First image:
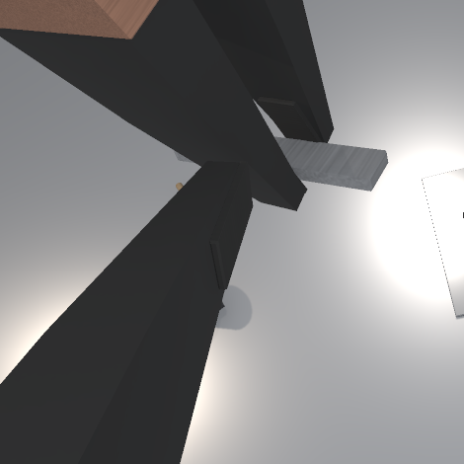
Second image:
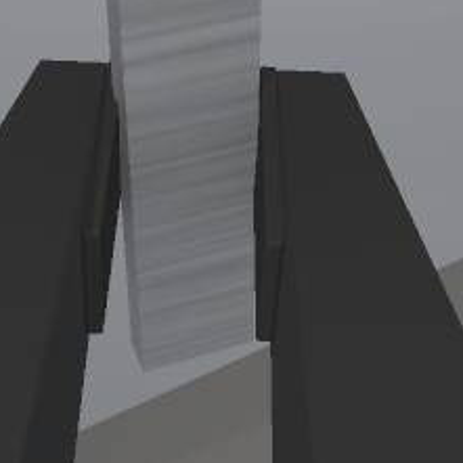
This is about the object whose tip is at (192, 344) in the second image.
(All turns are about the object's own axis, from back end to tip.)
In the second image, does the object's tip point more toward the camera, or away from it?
away
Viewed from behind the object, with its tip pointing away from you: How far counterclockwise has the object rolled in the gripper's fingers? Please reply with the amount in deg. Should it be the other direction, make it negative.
21
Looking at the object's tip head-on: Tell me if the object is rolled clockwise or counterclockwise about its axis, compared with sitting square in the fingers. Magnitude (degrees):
clockwise, 21°
